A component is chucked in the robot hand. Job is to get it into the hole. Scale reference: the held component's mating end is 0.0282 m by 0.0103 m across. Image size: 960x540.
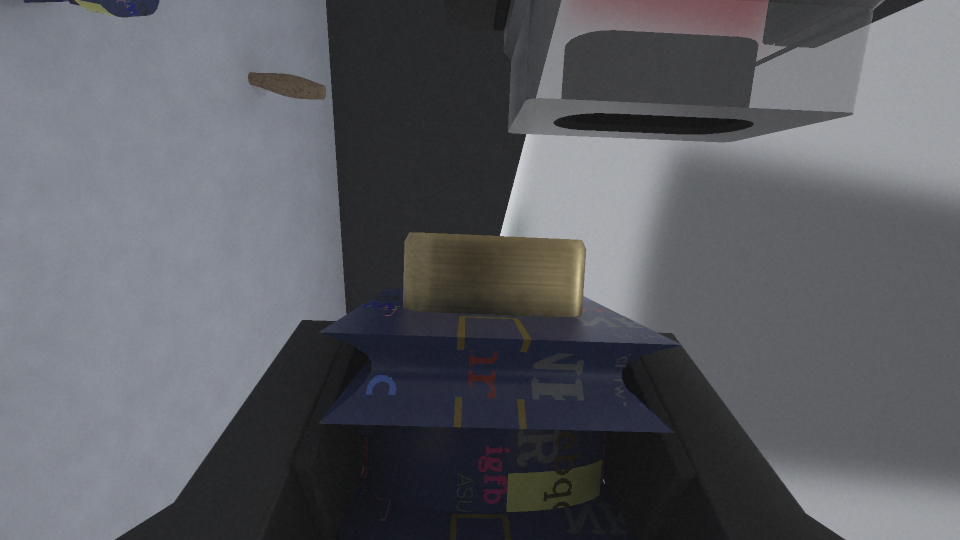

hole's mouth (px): (649, 125)
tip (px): (495, 236)
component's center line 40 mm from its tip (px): (484, 479)
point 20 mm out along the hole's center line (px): (636, 247)
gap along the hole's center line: 18.5 mm
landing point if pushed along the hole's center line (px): (501, 111)

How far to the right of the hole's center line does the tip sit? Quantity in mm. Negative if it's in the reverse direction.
-22.5

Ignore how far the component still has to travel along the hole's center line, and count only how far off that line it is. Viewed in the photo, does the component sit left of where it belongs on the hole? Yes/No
Yes

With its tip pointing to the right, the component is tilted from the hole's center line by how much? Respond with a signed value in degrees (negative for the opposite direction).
-1

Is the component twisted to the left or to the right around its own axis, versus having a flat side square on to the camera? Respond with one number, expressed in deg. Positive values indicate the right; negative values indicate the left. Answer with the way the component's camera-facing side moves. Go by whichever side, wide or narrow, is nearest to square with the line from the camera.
4

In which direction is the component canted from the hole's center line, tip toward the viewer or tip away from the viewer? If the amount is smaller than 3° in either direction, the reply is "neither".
away

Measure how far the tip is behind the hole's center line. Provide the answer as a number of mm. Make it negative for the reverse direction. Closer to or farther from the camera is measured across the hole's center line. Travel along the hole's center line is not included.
-11.4

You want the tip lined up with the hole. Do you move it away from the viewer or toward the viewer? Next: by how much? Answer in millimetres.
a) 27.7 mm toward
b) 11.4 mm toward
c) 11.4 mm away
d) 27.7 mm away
c
